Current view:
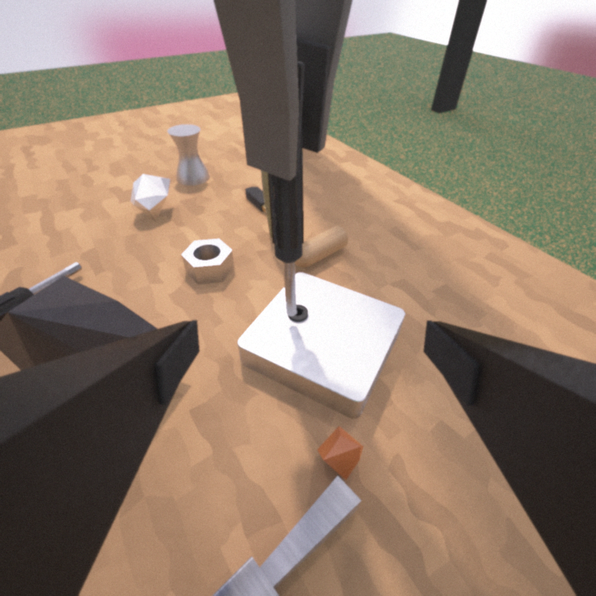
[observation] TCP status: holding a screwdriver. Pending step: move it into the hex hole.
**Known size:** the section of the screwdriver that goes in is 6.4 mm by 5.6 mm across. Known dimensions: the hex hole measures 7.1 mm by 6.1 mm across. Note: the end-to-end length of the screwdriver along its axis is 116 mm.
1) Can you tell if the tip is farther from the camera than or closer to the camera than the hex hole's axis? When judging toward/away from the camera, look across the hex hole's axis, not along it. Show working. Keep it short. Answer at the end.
Tip at (291, 313), hex hole at (297, 311)
Gap along the axis ≈ 5.4 mm
Pushed straight in, it lands at (291, 319)
Its miss has a component of 8.2 px closer to the camera
Scale that way ≈ 1.19 px/mm
Offset = 8.2 / 1.19 = 6.9 mm
So: closer
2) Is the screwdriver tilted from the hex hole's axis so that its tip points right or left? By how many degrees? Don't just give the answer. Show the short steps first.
Tip at (291, 313)
50 mm back along its center line: (288, 236)
If it were straight, that would be at (291, 243)
The difference has a component of 3.9 px left
At about 1.99 px/mm, that's 3.9 / 1.99 = 2.0 mm
Its tail end leans asin(2.0 / 50) = 2° that way, so its tip points right
So: 2° right
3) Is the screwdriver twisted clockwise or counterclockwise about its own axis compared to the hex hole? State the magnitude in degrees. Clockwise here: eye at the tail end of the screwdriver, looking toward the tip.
Can't tell exactly from this view: probably between 3° clockwise and 28° counterclockwise. A closer look or another angle would help.
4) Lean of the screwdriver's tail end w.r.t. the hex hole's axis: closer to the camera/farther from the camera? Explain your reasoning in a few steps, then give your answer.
If it were straight, the screwdriver would be seen about 44° from end-on
It's seen about 52° from end-on
Its tail end leans 52 - 44 = 8° farther from the camera, so its tip points closer to the camera
So: farther
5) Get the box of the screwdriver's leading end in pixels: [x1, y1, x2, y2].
[286, 310, 296, 316]
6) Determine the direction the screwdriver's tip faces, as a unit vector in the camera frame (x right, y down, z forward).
[0.02, 0.80, 0.59]
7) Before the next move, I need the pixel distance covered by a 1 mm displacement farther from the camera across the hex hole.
1.2
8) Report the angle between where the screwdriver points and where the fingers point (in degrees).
16
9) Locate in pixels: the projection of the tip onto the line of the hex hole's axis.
(298, 305)
